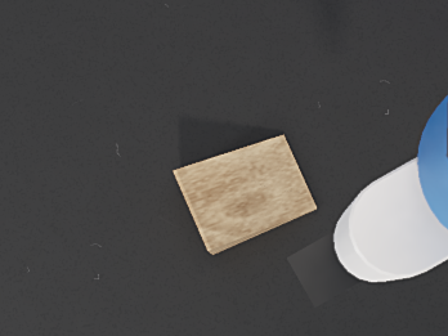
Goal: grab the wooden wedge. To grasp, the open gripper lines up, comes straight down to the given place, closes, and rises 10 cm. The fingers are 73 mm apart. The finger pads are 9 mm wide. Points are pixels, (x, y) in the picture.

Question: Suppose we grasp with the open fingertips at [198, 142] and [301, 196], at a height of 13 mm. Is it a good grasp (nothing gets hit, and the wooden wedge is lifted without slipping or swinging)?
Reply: No.
